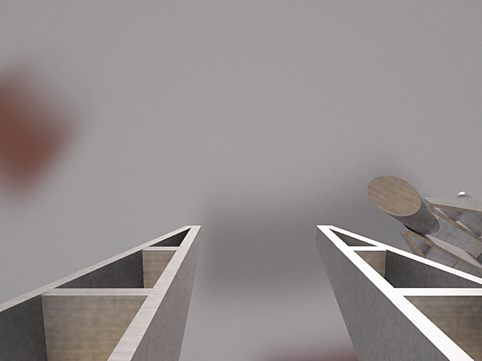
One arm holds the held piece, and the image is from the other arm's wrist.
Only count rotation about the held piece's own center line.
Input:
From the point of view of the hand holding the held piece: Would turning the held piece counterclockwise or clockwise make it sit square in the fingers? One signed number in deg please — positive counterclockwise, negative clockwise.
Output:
12

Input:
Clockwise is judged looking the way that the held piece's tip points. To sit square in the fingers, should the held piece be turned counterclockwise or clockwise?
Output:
Counterclockwise
